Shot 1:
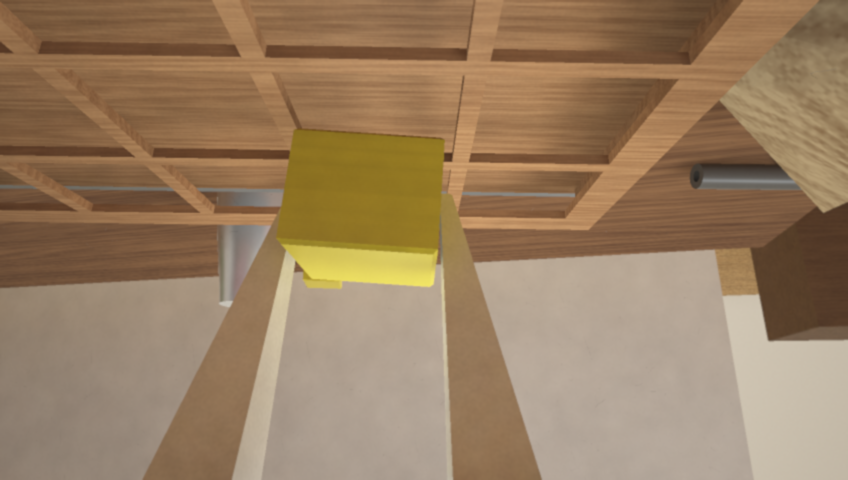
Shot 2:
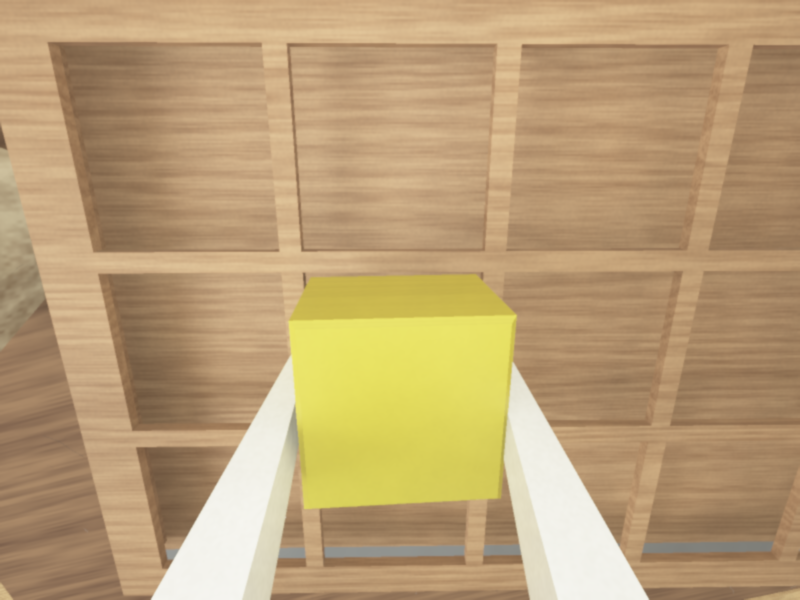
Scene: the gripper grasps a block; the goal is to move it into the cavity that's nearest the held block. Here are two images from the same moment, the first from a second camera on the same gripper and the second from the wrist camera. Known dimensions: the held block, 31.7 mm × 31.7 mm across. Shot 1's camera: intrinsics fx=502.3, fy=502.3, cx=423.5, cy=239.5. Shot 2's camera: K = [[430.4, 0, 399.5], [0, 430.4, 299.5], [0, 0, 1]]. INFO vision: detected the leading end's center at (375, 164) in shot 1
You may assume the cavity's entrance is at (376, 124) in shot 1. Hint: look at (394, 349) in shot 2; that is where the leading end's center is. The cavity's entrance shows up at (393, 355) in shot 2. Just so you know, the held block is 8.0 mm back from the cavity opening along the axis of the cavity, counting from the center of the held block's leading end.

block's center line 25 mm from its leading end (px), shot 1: (364, 265)
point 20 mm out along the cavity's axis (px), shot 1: (372, 203)
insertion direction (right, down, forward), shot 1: [0.01, -0.95, 0.30]
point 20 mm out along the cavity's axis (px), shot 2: (394, 401)
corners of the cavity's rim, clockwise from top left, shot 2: (302, 272), (483, 271), (474, 427), (313, 429)
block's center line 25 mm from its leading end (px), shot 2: (404, 418)
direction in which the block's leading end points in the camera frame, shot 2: [-0.07, -0.30, 0.95]
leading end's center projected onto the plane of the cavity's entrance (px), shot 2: (394, 334)
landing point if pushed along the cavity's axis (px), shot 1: (377, 134)
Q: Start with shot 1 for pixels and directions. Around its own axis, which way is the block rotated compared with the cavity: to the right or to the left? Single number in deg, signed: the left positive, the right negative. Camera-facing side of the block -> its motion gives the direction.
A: 0
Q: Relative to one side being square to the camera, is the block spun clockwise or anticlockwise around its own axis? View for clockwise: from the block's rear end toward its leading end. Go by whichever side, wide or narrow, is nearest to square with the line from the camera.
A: anticlockwise
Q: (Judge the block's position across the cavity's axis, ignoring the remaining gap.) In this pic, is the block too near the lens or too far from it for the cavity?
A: Too far
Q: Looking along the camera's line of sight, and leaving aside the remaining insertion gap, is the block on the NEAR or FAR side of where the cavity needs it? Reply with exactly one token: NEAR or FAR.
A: FAR
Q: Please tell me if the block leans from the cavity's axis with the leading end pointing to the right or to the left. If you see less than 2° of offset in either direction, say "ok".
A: right
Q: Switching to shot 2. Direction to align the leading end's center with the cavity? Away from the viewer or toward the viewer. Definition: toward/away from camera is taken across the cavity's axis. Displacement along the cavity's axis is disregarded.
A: away
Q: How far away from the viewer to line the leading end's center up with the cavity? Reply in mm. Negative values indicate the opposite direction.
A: +4.9
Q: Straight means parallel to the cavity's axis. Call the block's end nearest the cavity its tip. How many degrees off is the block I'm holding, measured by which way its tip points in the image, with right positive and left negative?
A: -3°
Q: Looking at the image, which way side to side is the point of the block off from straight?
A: Left
